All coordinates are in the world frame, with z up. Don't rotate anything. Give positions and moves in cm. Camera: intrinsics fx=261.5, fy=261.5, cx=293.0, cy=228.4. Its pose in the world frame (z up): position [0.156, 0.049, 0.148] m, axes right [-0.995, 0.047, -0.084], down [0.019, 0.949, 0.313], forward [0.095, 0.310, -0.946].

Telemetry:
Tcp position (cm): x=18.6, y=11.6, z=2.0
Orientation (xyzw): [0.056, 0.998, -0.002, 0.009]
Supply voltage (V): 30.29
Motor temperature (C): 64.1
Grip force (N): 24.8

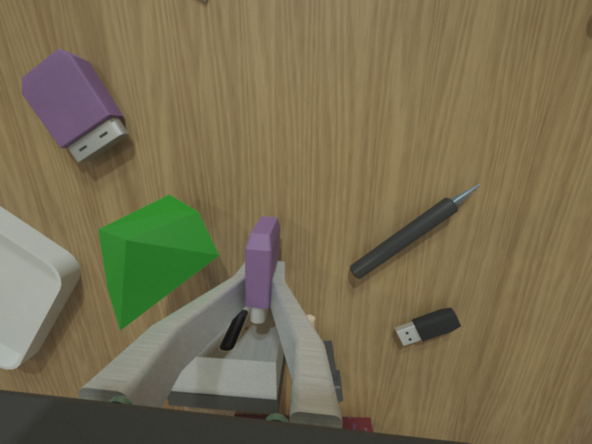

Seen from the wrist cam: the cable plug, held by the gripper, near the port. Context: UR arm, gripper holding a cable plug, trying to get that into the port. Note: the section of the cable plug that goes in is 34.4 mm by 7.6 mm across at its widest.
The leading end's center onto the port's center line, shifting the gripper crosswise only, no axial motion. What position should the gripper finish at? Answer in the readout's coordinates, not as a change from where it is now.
x=20.2, y=11.5, z=2.1
